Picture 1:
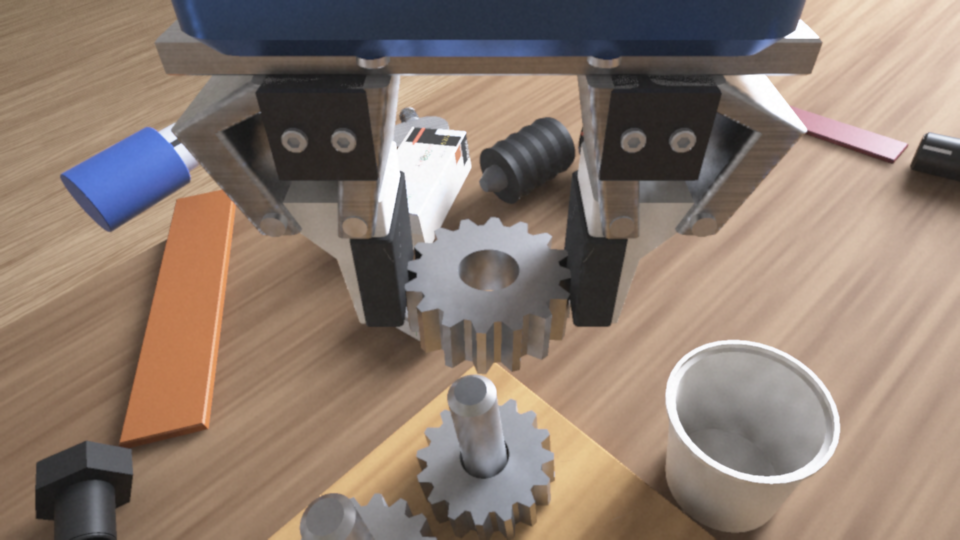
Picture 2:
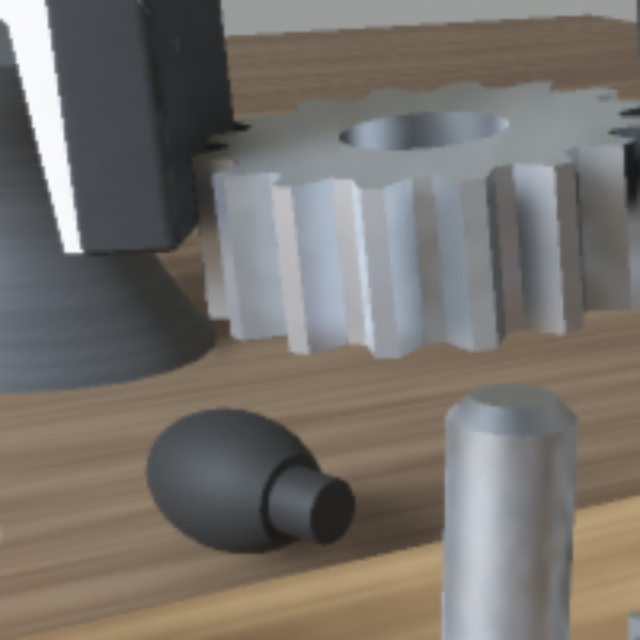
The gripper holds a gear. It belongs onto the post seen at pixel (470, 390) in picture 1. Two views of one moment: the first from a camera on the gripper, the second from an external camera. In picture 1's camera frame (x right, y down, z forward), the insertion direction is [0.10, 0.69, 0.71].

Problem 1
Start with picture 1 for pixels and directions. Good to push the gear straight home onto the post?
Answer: Not yet. Tilt the gear's tail end 6 deg to the left and 3 deg nearer to the camera, pivoting on its bottom. Move the gear 7.8 mm to the left and 12.7 mm nearer to the camera. Then push it straight on.
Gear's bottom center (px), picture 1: [488, 310]
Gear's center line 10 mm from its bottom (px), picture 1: [488, 280]
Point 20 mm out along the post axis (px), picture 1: [459, 340]
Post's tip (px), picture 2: [513, 395]
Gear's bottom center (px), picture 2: [436, 285]
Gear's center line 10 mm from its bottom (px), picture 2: [426, 169]
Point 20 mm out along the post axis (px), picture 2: [521, 179]
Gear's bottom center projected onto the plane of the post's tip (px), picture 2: [433, 435]
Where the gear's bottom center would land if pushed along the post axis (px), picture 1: [493, 343]
